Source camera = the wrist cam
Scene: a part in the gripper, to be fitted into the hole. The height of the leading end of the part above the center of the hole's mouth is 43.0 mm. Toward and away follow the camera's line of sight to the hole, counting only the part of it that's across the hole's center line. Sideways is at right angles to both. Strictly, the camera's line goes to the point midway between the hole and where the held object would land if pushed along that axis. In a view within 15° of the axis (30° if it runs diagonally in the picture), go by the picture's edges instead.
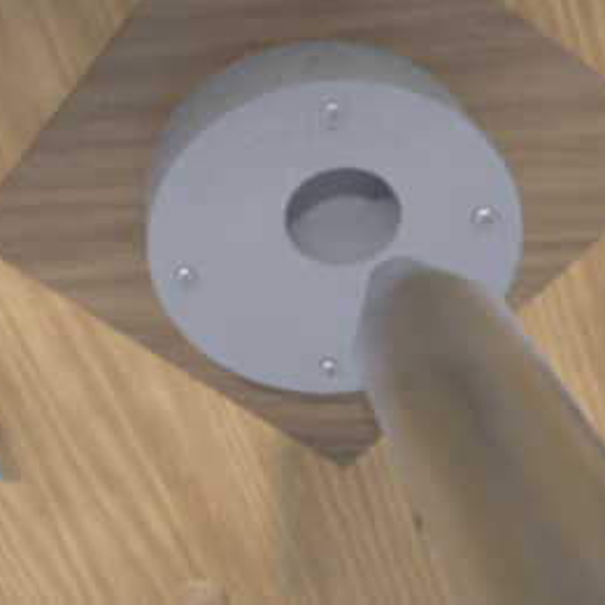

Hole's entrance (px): [342, 217]
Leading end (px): [399, 282]
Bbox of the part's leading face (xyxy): [368, 256, 430, 308]
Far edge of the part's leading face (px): [408, 305]
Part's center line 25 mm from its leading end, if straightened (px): [446, 390]
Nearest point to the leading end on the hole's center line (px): [395, 352]
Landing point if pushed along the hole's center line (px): [344, 159]

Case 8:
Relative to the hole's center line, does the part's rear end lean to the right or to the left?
Right

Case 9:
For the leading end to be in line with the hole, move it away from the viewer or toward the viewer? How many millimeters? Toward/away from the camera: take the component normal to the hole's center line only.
14.1 mm away

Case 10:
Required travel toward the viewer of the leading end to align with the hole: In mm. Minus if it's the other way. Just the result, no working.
-14.1
